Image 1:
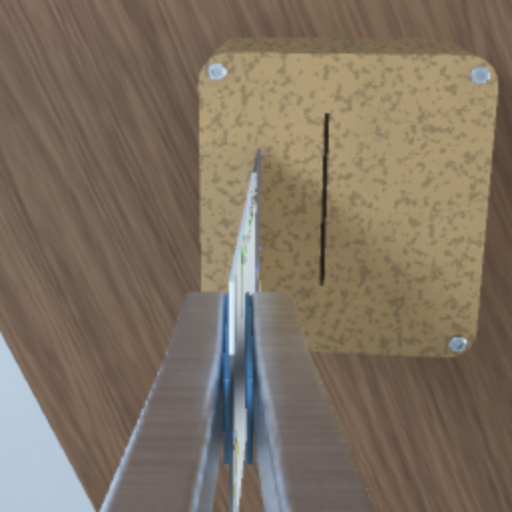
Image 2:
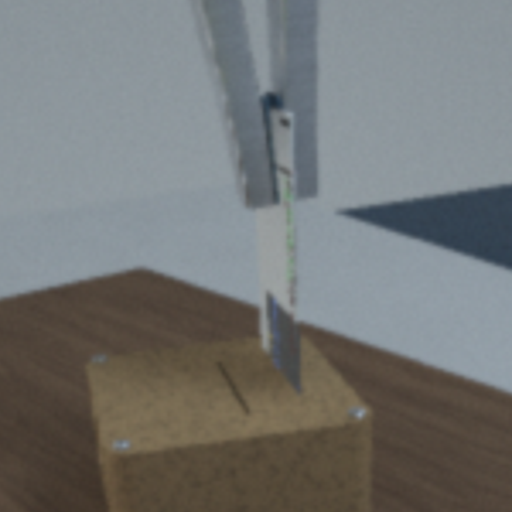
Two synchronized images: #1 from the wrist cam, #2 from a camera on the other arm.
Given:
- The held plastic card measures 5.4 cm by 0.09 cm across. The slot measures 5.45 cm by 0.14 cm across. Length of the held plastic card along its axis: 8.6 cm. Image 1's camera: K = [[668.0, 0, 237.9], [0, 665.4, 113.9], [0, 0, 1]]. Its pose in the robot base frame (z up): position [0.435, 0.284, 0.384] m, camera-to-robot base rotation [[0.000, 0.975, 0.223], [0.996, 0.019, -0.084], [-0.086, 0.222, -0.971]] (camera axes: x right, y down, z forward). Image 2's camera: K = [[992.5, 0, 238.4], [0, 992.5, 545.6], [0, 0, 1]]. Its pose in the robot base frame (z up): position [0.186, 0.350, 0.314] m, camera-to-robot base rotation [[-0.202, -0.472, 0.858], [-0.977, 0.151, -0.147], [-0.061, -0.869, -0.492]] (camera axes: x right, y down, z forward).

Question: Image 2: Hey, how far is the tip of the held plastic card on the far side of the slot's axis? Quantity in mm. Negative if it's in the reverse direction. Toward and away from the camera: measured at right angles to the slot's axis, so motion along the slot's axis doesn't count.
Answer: +14.0
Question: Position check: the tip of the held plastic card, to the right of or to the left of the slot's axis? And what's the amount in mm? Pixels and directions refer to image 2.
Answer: right, 17.1 mm
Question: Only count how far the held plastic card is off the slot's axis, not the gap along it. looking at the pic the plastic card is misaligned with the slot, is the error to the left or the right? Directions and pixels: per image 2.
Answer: to the right
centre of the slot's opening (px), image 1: (324, 202)
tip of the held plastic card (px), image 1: (258, 232)
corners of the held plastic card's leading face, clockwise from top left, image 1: (257, 151), (260, 151), (259, 308), (256, 308)
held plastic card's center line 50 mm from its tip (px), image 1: (246, 317)
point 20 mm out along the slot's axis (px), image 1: (327, 228)
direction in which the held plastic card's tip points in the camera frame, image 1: [0.09, -0.22, 0.97]
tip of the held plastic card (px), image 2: (280, 369)
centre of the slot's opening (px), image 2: (232, 386)
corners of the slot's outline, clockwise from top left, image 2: (216, 362), (220, 362), (251, 413), (246, 414)
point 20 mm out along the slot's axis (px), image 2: (228, 329)
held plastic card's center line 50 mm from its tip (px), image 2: (274, 224)
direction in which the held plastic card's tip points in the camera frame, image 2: [0.06, 0.87, 0.49]
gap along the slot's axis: 0.2 mm
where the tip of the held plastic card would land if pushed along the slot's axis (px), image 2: (280, 369)
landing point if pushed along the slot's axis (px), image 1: (258, 232)
